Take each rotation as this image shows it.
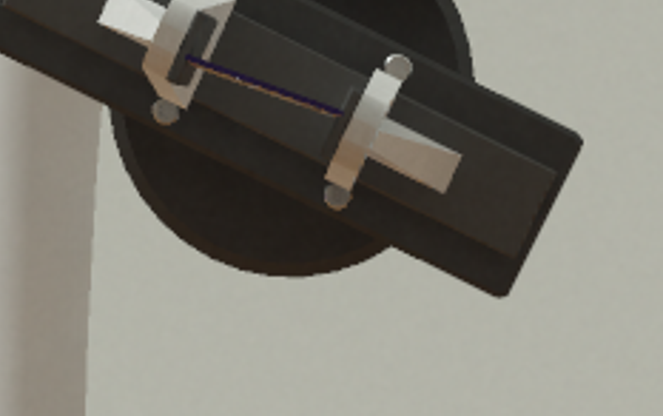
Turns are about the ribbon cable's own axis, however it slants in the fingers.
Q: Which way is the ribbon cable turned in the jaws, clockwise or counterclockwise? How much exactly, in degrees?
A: 6.3° counterclockwise
